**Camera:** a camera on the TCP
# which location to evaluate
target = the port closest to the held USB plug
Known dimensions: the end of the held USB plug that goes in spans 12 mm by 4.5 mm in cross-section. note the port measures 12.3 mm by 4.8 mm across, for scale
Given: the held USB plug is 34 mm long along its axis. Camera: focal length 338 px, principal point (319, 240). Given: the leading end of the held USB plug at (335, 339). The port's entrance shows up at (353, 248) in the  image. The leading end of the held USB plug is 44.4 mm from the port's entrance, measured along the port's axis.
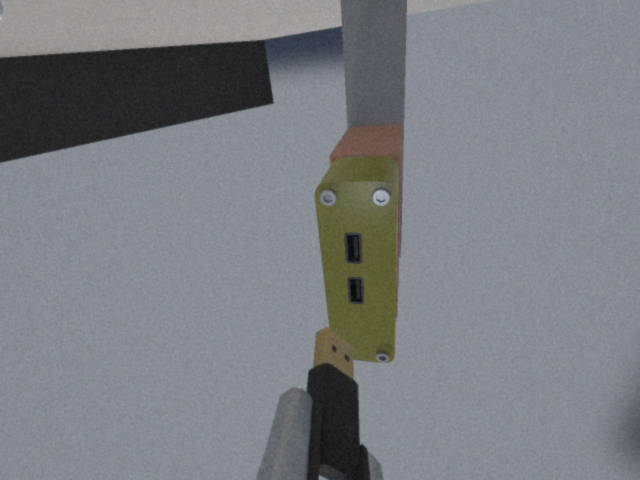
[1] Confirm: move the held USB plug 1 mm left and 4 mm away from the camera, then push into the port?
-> Not yet. That move goes the wrong way. Tilt the held USB plug's tail end 9.7° left and 6.1° towards the camera, pivoting on its tip. Roll it 35.6° clockwise, as seen from its tail end. Move the held USB plug 1 mm left and 4 mm towards the camera. Then push it straight in.

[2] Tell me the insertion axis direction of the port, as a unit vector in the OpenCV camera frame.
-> [0.22, -0.49, 0.84]

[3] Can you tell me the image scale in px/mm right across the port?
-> 2.5

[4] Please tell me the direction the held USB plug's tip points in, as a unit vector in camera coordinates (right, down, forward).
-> [0.07, -0.61, 0.79]

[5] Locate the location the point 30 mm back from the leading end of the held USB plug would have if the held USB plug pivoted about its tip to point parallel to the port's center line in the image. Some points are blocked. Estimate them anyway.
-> (310, 440)

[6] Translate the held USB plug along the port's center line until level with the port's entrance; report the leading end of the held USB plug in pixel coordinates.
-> (354, 258)
